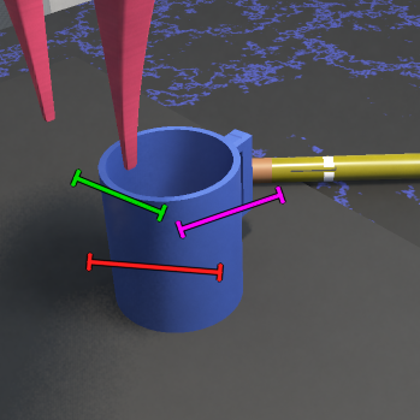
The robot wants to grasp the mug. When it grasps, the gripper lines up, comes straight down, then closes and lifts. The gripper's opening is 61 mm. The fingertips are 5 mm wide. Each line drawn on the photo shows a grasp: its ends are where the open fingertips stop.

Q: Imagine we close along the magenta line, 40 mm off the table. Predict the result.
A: It's held firmly, and lifts cleanly.
